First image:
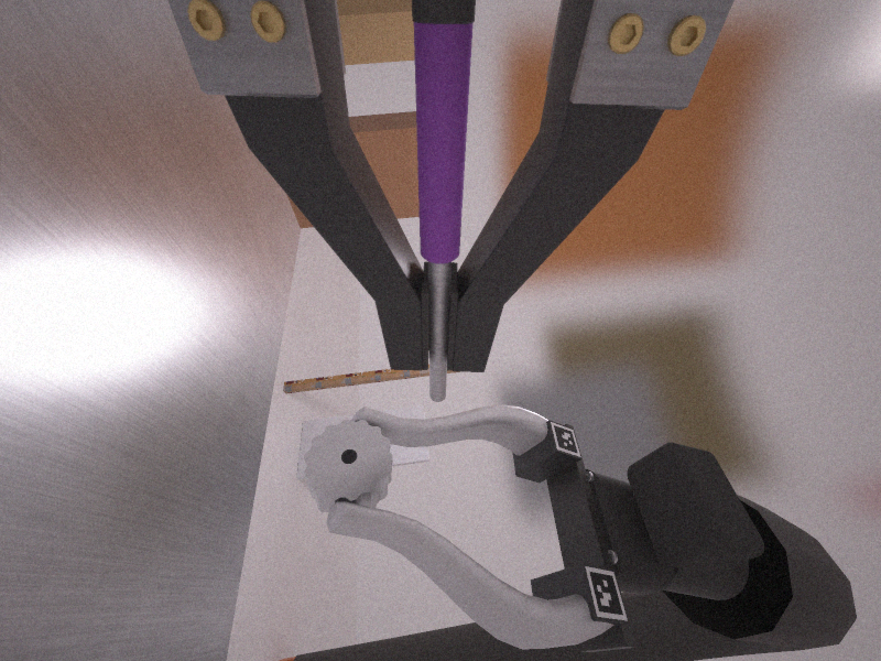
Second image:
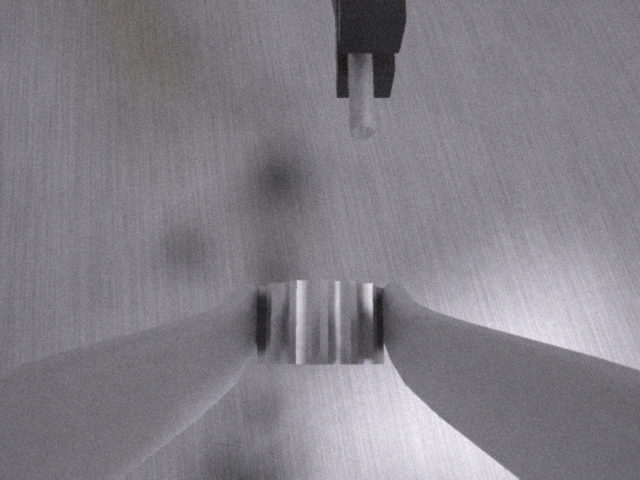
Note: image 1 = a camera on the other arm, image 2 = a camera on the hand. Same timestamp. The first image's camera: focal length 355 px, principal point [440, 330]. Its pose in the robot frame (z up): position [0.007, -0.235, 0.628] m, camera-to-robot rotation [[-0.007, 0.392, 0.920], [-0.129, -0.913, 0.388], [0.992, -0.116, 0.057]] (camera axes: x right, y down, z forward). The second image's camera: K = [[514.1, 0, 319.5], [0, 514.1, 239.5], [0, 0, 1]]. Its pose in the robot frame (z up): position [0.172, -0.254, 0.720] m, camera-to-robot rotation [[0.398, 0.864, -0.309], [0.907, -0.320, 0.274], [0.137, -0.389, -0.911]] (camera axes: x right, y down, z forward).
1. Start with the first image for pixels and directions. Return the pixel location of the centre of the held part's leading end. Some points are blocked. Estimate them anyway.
[349, 456]
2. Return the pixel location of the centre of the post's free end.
[437, 395]
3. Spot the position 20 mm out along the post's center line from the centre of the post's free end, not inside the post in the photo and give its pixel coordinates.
[437, 428]
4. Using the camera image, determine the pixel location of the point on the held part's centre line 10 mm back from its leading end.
[350, 469]
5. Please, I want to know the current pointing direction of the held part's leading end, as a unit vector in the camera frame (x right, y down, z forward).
[0.12, -0.72, -0.68]
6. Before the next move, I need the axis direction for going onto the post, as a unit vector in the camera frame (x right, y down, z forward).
[0.01, -0.73, -0.69]
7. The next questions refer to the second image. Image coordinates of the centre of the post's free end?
[362, 133]
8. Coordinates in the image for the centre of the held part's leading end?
[319, 289]
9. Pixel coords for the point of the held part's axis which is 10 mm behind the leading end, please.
[319, 329]
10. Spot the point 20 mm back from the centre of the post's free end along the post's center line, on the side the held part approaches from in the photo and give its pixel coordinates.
[365, 221]
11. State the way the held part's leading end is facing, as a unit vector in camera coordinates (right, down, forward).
[0.00, -0.97, 0.23]
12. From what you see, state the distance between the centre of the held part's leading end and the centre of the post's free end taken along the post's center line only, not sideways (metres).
0.0257
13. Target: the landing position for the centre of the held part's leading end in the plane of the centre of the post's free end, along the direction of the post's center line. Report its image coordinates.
[319, 195]
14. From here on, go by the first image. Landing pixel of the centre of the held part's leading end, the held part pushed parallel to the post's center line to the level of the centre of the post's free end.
[335, 416]
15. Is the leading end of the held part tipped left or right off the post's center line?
Right
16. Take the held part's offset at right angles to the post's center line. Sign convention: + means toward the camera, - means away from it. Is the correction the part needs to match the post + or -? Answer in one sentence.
The correction is -.
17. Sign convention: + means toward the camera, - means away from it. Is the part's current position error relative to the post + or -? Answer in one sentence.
The error is +.
